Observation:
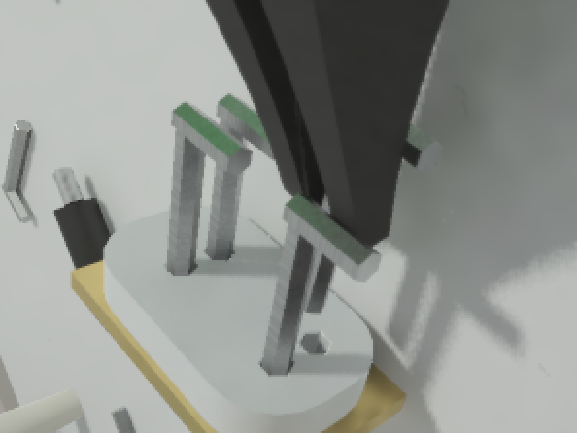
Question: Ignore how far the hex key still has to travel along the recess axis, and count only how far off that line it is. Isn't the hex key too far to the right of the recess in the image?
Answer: No
